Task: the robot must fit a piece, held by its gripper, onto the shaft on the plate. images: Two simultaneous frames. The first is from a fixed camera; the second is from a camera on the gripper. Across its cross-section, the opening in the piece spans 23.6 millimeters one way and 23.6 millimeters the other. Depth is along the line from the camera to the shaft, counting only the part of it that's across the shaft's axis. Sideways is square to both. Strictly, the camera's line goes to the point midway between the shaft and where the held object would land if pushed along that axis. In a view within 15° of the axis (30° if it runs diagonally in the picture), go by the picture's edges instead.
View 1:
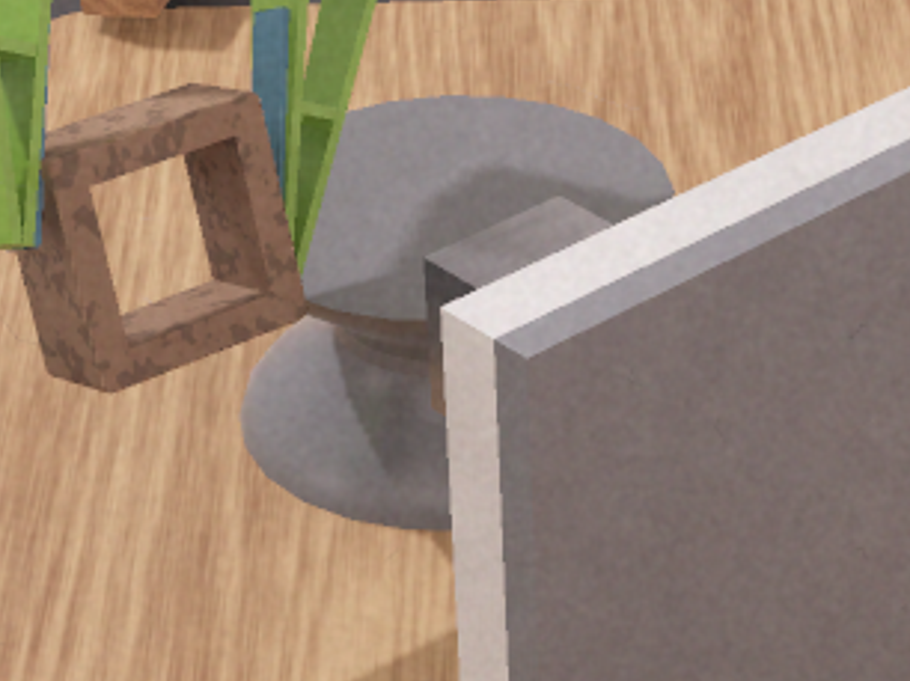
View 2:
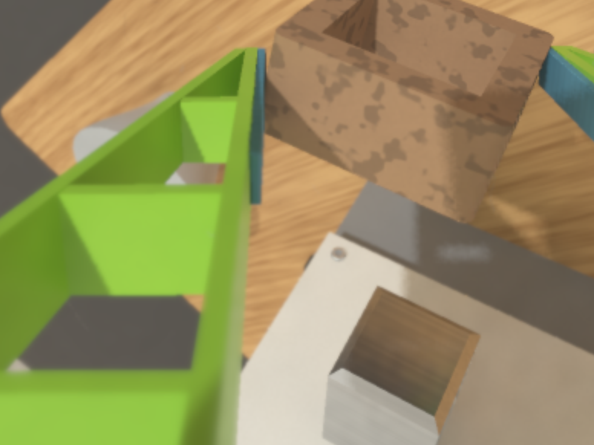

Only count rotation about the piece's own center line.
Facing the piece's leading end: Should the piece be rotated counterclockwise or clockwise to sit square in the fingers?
clockwise
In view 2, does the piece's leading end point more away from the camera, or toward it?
away
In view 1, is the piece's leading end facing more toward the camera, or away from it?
toward
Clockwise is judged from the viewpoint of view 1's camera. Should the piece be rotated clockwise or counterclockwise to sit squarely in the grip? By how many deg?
27° clockwise
